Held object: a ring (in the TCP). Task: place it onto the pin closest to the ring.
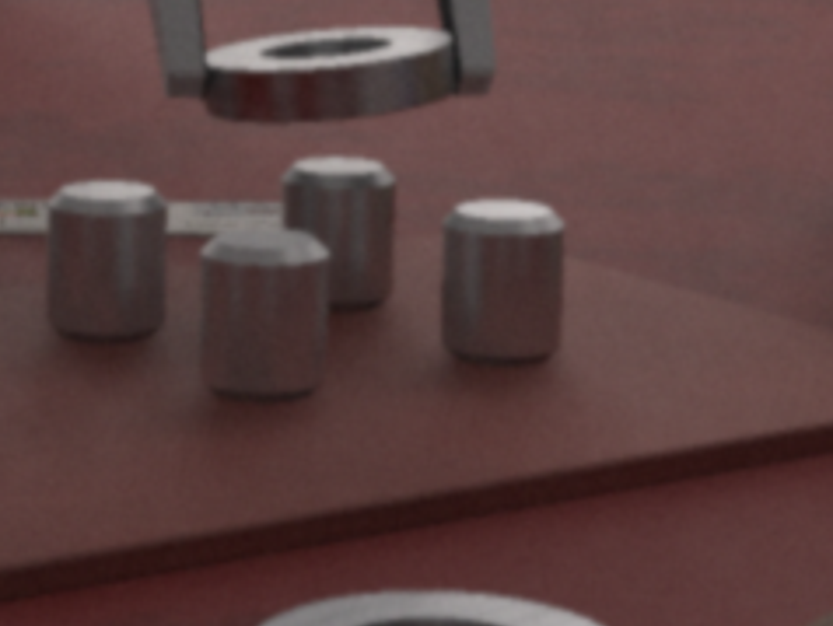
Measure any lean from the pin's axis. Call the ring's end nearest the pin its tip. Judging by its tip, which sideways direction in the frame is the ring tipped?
Right

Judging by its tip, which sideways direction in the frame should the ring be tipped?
Left

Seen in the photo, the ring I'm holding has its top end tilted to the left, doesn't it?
Yes

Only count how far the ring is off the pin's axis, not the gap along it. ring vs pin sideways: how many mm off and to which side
1.4 mm, left
